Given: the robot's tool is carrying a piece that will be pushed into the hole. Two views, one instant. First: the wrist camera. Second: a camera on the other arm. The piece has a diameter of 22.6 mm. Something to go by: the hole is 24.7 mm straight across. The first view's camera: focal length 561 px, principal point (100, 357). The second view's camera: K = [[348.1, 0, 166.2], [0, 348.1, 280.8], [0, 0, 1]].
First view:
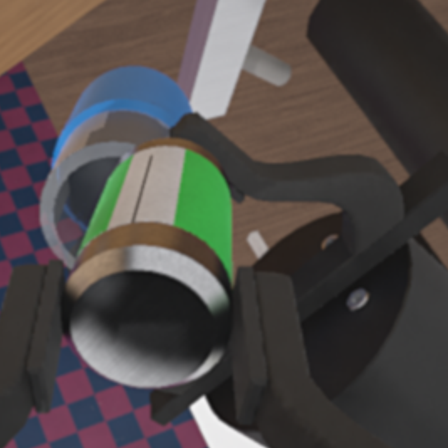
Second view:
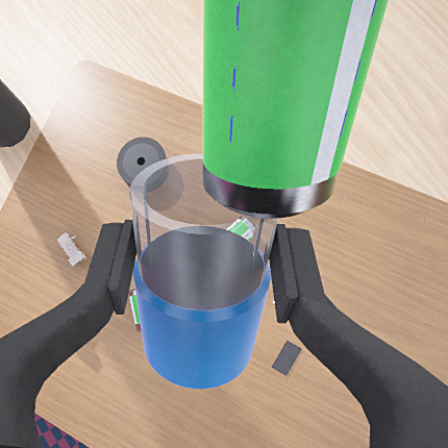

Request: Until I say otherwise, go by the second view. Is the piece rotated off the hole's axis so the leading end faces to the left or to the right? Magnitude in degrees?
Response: right, 2.4°
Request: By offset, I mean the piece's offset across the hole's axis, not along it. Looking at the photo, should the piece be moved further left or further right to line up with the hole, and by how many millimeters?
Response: Further left, 11 mm
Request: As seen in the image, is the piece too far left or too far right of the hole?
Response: Too far right
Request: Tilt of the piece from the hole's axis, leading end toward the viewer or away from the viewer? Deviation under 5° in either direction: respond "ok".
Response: ok
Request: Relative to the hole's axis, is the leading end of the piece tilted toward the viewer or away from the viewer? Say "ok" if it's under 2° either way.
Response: toward
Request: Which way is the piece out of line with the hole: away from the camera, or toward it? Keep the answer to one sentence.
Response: It is out of line toward the camera.
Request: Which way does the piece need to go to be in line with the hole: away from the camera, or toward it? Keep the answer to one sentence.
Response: It needs to go away from the camera.
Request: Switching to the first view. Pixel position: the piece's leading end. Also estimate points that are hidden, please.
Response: (168, 196)
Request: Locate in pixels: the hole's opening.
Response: (115, 219)
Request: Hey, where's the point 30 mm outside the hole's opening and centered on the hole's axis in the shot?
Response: (97, 305)
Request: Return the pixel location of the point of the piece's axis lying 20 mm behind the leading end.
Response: (158, 248)
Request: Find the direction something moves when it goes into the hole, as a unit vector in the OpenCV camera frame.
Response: [0.11, -0.63, 0.77]
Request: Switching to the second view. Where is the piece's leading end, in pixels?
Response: (265, 190)
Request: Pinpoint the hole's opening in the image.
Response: (205, 187)
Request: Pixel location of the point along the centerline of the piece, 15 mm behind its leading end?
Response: (277, 101)
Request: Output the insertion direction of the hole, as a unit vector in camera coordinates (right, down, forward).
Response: [0.03, 0.70, 0.71]
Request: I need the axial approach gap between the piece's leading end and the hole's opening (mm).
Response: 2 mm
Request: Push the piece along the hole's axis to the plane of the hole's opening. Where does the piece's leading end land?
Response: (263, 200)
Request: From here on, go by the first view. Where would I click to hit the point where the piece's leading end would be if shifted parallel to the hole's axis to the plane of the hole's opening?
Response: (168, 191)
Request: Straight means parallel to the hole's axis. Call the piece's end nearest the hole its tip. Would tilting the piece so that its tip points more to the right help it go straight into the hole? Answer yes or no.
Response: no
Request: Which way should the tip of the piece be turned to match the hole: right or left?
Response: Left
